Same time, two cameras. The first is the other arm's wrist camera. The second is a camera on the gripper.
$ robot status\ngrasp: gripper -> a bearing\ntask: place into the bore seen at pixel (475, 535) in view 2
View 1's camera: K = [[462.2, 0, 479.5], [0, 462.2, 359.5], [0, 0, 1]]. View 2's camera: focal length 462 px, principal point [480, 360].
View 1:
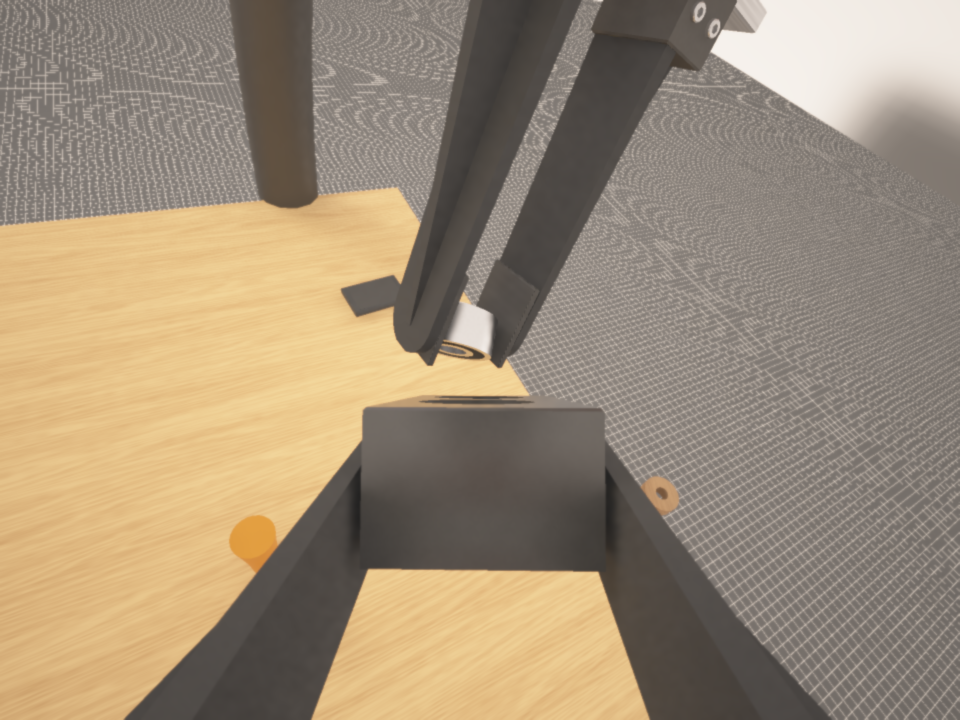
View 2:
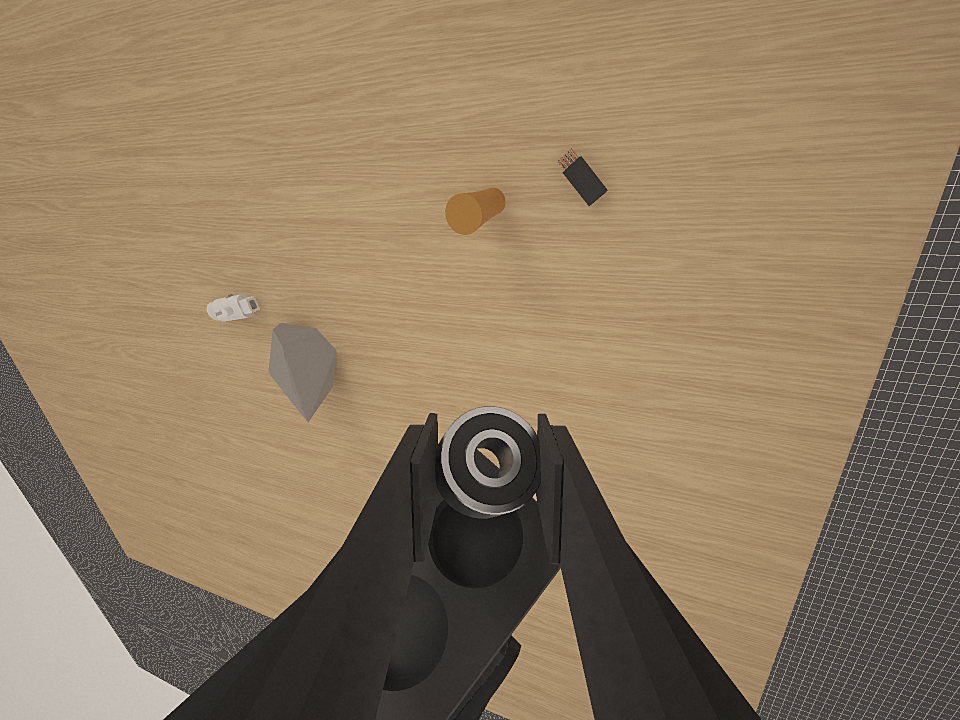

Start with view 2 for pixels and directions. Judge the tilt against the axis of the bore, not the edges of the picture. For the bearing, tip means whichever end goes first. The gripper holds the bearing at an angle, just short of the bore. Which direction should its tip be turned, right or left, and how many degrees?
Right, 14 degrees
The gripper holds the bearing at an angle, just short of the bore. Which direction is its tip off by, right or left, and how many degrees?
Left, 14 degrees
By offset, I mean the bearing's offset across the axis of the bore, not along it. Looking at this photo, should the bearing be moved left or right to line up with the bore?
It should be moved left.
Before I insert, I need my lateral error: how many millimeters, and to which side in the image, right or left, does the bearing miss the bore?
2.0 mm, right
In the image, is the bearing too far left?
No
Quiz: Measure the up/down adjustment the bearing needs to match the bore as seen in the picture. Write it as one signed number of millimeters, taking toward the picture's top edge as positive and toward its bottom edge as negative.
-15.9 mm
